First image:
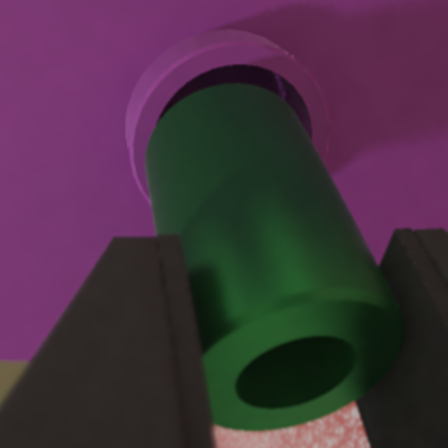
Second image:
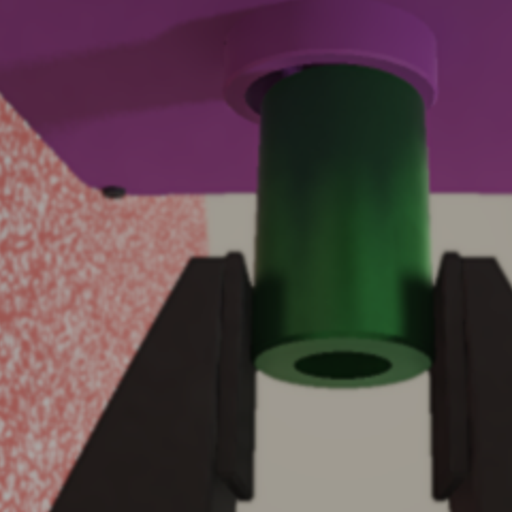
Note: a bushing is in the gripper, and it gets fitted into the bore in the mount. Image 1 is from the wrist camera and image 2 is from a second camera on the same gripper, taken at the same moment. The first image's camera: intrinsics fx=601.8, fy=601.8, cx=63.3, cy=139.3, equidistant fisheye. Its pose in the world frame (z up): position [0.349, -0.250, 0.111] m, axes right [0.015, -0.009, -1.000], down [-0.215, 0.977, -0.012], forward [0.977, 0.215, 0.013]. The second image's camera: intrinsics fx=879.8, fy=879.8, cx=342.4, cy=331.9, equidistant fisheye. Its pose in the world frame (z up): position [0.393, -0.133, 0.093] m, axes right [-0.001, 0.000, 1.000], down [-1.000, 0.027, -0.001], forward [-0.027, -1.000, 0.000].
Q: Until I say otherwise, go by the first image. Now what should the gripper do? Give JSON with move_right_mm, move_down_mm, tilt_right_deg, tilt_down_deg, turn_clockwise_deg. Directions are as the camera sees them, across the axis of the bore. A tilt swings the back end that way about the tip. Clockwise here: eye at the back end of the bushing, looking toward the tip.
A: {"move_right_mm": 1.5, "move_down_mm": -0.5, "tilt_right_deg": 0, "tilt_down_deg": -11, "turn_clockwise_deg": 0}
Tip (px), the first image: [225, 156]
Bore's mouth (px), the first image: [234, 145]
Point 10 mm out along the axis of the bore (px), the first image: [257, 182]
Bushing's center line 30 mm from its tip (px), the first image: [294, 368]
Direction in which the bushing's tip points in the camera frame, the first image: [0.02, -0.54, 0.84]
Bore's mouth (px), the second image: [330, 99]
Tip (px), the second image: [342, 112]
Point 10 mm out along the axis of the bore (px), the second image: [330, 179]
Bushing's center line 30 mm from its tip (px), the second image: [342, 359]
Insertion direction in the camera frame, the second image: [0.00, -0.99, 0.14]
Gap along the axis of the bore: 2.0 mm
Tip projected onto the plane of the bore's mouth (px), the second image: [342, 97]
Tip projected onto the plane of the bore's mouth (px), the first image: [222, 149]
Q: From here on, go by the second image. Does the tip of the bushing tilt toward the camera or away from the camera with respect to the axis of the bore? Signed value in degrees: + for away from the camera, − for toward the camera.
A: 11
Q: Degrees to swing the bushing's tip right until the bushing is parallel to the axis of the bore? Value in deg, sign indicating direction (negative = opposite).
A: 0
